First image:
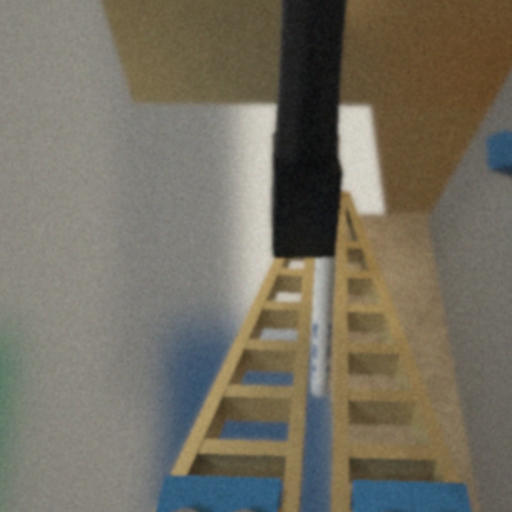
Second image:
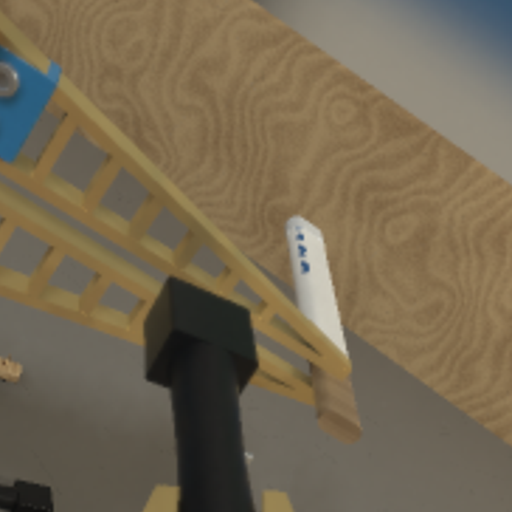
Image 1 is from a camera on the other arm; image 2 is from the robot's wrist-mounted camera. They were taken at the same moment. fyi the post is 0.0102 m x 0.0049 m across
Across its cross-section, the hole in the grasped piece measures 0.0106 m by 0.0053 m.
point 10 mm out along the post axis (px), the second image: (345, 456)
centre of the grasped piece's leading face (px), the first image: (301, 232)
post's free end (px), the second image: (339, 428)

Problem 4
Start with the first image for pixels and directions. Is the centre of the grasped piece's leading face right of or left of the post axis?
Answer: left

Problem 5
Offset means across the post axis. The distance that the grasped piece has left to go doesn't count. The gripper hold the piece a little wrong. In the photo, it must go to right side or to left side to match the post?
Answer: Right side

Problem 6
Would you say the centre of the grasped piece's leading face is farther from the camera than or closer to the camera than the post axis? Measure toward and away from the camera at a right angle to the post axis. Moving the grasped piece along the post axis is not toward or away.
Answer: closer

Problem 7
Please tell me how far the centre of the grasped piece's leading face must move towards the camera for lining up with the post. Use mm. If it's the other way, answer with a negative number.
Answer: -38.6
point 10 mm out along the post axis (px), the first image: (331, 105)
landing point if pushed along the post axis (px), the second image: (196, 312)
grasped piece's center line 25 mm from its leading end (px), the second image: (204, 397)

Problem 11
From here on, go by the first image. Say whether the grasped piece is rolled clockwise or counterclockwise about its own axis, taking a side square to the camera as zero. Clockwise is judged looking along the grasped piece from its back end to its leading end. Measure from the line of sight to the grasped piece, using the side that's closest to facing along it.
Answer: counterclockwise
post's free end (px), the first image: (330, 141)
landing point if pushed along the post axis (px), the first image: (301, 239)
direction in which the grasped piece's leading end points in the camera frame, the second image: [-0.10, -0.67, 0.73]

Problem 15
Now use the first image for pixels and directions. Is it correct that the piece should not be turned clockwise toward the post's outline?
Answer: No

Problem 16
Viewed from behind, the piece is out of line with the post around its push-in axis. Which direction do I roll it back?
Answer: Clockwise
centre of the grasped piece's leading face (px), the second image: (196, 316)

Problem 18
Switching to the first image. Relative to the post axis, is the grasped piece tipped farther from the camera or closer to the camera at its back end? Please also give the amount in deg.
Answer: 6 degrees farther

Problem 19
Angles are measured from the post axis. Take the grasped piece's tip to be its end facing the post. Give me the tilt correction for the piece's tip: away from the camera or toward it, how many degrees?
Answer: Away from the camera, 6°
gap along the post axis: 1.6 mm

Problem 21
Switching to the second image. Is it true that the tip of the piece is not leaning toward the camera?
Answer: No

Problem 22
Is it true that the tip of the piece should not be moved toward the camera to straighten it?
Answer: Yes

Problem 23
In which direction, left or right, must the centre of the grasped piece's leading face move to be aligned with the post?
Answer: right

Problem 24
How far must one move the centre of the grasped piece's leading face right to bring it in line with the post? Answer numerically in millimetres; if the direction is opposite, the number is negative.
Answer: 25.8
